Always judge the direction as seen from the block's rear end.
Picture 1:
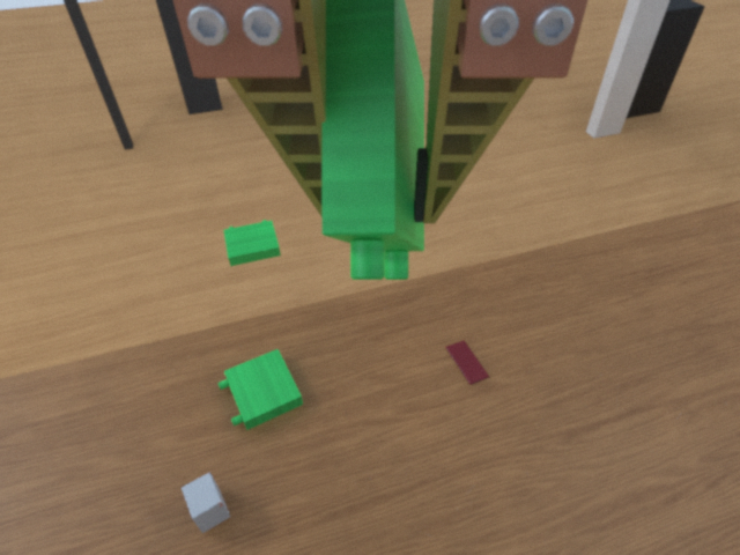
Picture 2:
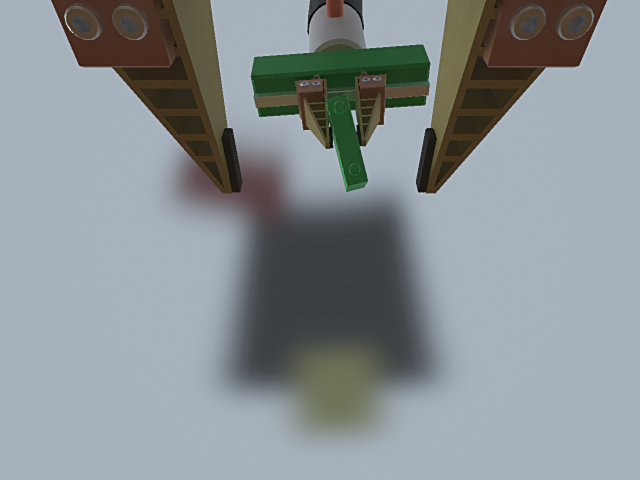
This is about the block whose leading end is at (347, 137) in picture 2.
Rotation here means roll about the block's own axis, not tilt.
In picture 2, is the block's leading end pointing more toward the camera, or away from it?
toward
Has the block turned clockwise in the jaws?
yes
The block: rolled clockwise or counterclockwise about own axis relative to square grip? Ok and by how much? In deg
10° clockwise
